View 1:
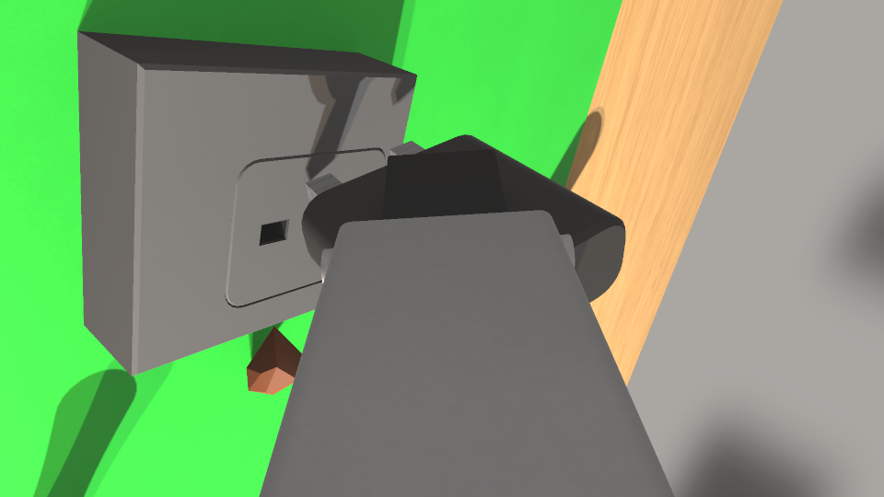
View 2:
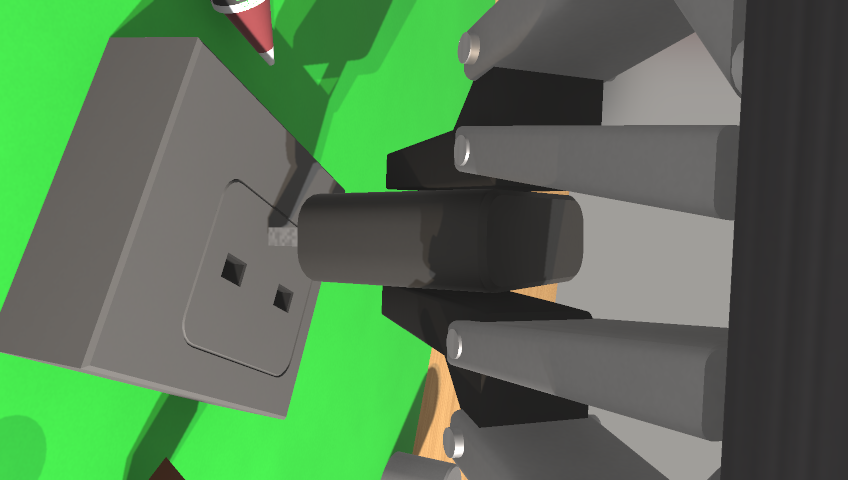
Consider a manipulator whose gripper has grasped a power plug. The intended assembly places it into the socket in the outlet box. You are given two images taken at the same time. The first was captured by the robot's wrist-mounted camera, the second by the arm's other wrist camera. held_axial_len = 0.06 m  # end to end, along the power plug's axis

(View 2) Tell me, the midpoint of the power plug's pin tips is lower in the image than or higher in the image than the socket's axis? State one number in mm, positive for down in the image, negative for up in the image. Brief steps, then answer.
Tip at (311, 235), socket at (260, 285)
Gap along the axis ≈ 4.7 mm
Pushed straight in, it lands at (294, 234)
Its miss has a component of 54.9 px up in the image
Scale that way ≈ 4.31 px/mm
Offset = 54.9 / 4.31 = 12.7 mm
=> -12.7
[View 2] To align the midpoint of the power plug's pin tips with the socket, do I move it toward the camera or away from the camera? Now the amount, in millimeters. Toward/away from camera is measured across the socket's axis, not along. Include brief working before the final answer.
View 2: tip at (311, 235), socket at (260, 285)
View 1: tip at (360, 167), socket at (312, 223)
Let g be the gap along the axis, d the offset away from view 2's camera, and s the offset downward in view 2
s ≈ -12.7 mm
In view 2 it looks 9.8 mm out along the axis: 0.84 g + 0.54 d + 0.03 s = 9.8
In view 1 it looks -17.1 mm across the axis (down is positive): -0.75 d + 0.66 s = -17.1
Solving: g = 4.6 mm, d = 11.6 mm
=> Toward, 11.6 mm
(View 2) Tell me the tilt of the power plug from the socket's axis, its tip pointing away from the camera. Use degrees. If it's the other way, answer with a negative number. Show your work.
If it were straight, the power plug would be seen about 61° from end-on
It's seen about 47° from end-on
Its tail end leans 61 - 47 = 14° toward the camera, so its tip points away from the camera
=> +14
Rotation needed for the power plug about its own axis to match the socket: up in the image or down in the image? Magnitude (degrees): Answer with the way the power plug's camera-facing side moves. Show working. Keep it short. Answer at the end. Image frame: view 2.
Across its tip, its midline runs from (311, 244) to (311, 227)
Matched to the socket, that would run from (309, 243) to (313, 228)
So it's rolled about 22° down in the image
=> Up, 22°
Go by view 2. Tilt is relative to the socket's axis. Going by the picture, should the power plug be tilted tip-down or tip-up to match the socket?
tip-up
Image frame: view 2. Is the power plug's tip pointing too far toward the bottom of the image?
Yes
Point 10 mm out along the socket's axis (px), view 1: (341, 241)
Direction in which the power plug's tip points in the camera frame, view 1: [-0.58, -0.47, 0.67]
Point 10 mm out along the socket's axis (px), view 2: (299, 290)
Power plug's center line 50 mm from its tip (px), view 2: (496, 238)
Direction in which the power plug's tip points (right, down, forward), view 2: [-0.83, -0.02, 0.56]
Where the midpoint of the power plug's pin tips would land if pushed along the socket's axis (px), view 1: (347, 160)
